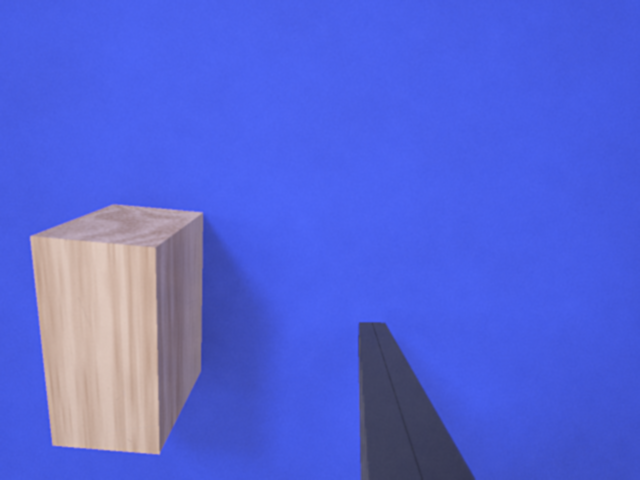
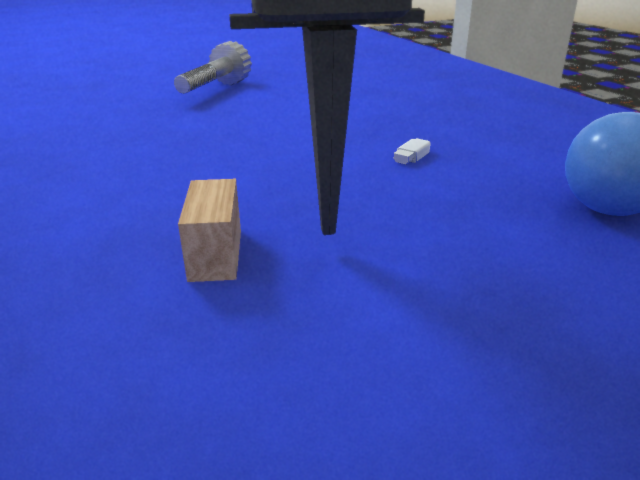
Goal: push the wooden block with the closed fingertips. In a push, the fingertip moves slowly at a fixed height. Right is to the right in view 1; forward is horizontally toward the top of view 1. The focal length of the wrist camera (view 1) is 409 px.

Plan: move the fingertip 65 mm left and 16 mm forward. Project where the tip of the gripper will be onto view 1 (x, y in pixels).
[150, 279]

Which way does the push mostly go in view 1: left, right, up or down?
left

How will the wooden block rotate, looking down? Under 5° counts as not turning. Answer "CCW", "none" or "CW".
CCW

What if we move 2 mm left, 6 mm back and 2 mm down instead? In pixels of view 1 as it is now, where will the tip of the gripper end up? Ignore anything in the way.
[363, 344]

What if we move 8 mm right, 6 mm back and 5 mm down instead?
[395, 337]

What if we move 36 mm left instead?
[249, 328]
